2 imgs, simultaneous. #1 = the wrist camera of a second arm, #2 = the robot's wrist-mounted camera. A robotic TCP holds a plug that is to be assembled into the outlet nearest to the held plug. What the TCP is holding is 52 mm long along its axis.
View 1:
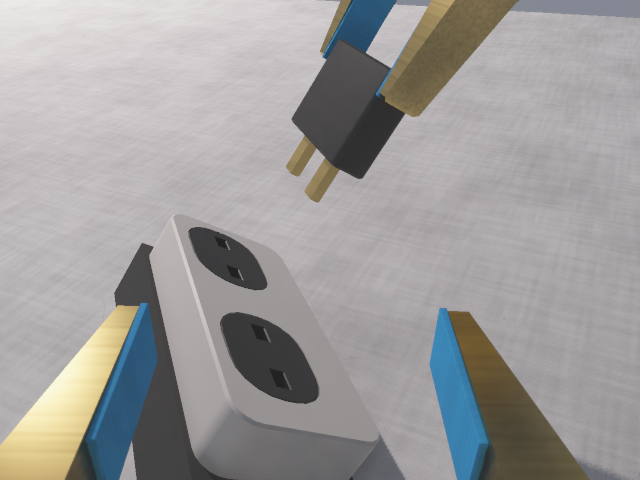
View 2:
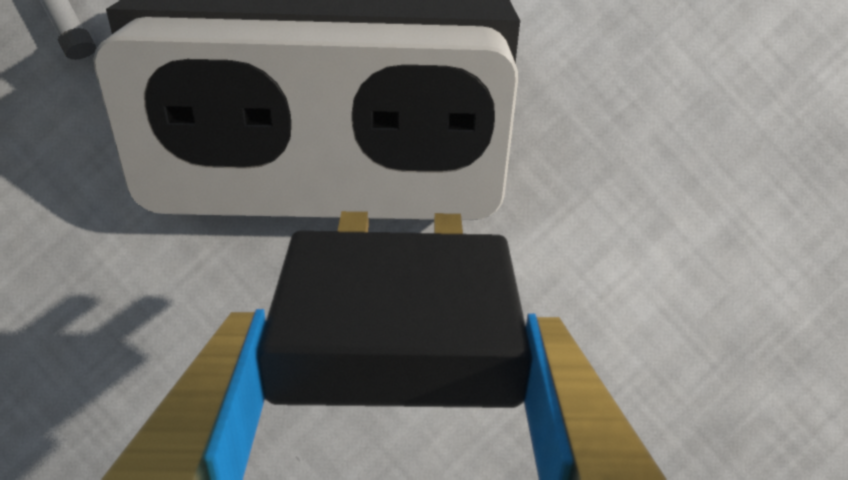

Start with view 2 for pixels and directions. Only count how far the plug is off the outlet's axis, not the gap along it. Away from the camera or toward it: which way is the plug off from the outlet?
away
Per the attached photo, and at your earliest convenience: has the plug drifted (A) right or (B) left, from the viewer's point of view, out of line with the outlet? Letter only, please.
B
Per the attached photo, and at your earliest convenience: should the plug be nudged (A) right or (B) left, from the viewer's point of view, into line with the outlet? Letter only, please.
A
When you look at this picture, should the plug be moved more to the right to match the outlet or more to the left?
right
